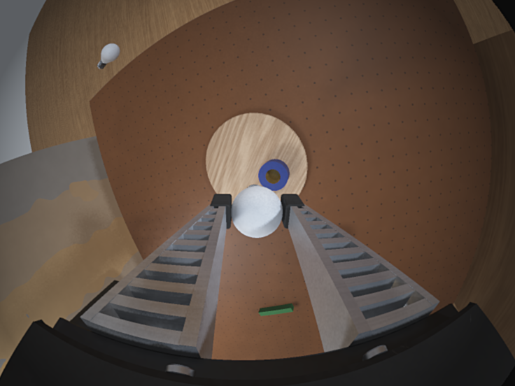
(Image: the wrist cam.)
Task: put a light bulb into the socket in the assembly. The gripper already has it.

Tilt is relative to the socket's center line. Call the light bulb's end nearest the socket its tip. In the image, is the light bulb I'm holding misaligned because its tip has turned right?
No

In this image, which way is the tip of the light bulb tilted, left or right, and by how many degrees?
Left, 18 degrees
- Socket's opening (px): (272,176)
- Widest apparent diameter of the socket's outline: 15 px
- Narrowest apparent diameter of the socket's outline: 14 px
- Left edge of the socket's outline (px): (265,175)
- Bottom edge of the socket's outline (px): (272,183)
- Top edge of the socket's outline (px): (273,169)
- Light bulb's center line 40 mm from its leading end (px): (258,224)
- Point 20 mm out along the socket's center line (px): (268,183)
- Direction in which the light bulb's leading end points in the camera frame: [0.00, -0.39, 0.92]
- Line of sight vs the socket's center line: 18°

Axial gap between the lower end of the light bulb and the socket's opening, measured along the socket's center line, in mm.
Hard to tell from this far: roughly 28 to 46 mm. A closer look would help.
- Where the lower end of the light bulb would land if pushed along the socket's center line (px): (267,176)
